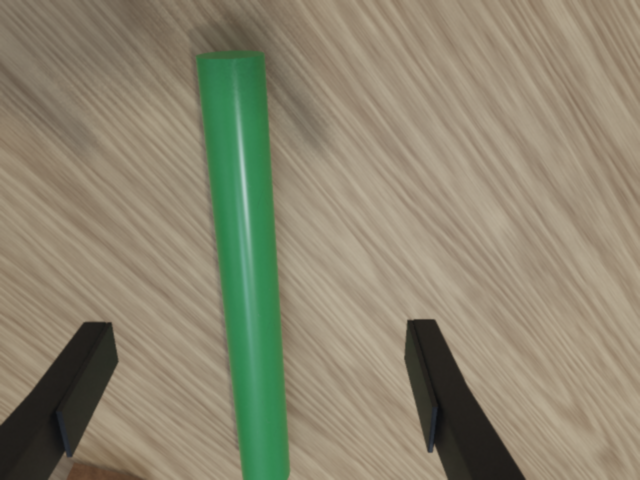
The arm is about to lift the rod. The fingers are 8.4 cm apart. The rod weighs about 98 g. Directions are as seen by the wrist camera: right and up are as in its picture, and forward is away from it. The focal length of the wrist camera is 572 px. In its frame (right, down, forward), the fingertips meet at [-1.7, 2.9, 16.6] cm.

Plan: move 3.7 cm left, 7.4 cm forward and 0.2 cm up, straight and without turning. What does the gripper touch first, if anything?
Nothing

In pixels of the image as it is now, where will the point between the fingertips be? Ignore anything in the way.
[191, 305]

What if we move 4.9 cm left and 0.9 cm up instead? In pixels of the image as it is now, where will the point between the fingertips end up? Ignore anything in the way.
[91, 310]

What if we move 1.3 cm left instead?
[217, 340]

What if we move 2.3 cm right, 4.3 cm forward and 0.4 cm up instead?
[335, 307]

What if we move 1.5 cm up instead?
[261, 289]

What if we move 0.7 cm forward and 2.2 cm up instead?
[263, 264]

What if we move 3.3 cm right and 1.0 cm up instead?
[375, 306]

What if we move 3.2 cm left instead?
[152, 340]

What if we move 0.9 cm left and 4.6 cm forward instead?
[250, 318]
